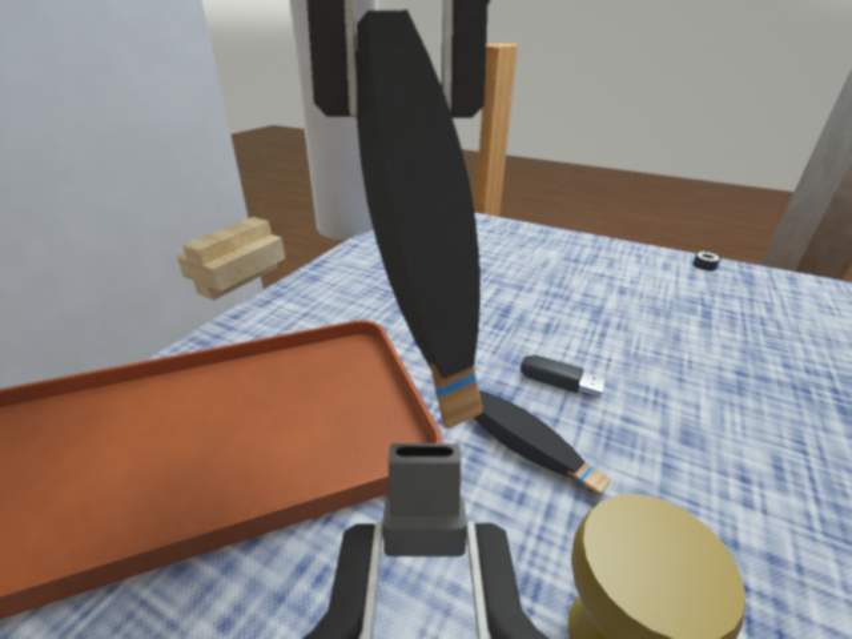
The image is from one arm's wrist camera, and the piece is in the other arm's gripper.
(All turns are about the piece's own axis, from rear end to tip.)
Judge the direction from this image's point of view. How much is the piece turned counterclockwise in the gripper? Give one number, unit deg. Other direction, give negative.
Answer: +25

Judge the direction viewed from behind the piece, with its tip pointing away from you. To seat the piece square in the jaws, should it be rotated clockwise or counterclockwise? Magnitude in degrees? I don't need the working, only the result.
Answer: 25° clockwise

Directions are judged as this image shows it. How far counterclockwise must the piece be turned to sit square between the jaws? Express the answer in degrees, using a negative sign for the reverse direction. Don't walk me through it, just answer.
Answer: -25

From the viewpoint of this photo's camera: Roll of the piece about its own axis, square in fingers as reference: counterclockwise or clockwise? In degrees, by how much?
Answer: 25° counterclockwise
